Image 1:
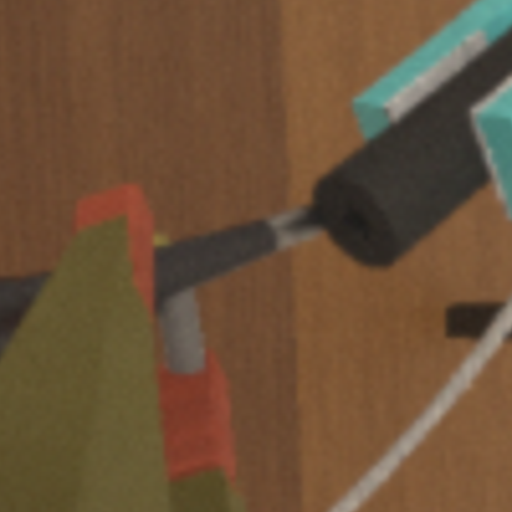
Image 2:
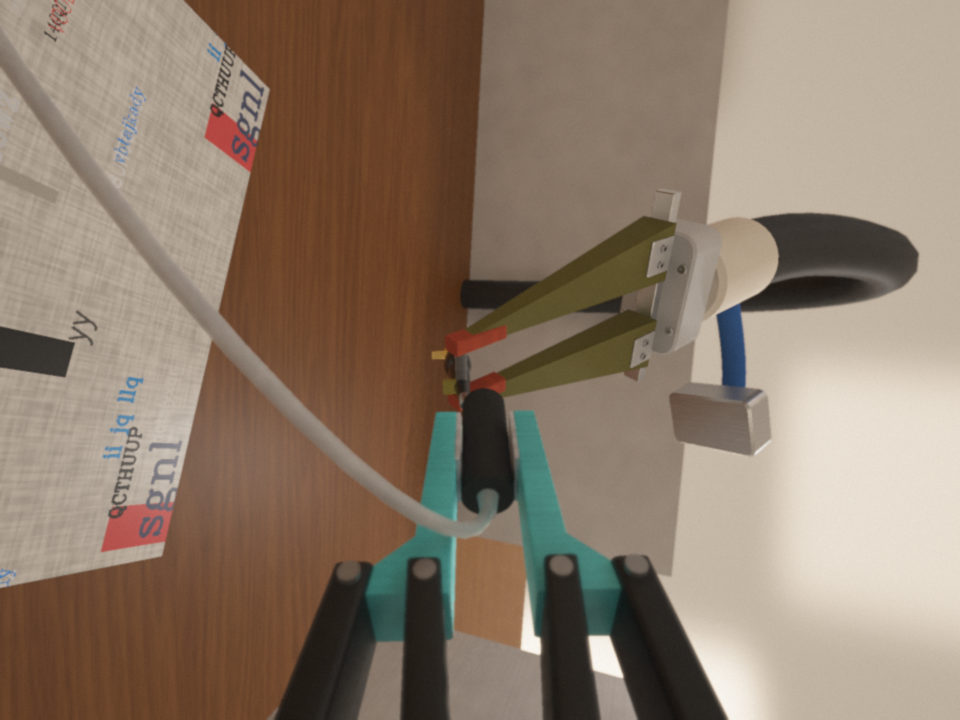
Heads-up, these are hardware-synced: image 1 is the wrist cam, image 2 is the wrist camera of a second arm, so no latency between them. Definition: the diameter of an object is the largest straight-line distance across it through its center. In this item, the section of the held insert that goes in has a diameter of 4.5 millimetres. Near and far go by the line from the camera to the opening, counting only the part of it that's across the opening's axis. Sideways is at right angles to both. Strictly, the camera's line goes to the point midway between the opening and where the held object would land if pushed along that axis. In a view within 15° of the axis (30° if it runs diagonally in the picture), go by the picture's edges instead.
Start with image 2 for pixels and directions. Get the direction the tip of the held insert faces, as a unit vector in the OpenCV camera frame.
[0.10, 0.28, -0.95]
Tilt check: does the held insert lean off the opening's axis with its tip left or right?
right
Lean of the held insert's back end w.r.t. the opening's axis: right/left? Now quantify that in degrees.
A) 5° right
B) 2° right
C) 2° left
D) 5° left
D
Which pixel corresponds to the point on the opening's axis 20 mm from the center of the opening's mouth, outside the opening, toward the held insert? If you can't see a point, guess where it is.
(482, 374)
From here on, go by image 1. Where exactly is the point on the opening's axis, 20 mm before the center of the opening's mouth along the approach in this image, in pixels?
(238, 312)
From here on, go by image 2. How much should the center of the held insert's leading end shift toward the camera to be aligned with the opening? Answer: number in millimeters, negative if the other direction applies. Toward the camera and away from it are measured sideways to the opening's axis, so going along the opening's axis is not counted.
+0.3
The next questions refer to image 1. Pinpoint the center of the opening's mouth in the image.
(354, 223)
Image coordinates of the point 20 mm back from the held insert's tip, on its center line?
(184, 265)
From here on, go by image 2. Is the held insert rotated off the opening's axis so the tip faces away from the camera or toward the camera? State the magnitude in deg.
15° toward
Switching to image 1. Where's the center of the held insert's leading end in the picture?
(318, 217)
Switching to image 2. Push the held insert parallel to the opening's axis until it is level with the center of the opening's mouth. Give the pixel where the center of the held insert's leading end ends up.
(466, 406)
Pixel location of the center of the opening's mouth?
(483, 405)
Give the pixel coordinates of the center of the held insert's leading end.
(466, 405)
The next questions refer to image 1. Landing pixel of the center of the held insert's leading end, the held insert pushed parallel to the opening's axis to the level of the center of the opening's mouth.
(321, 214)
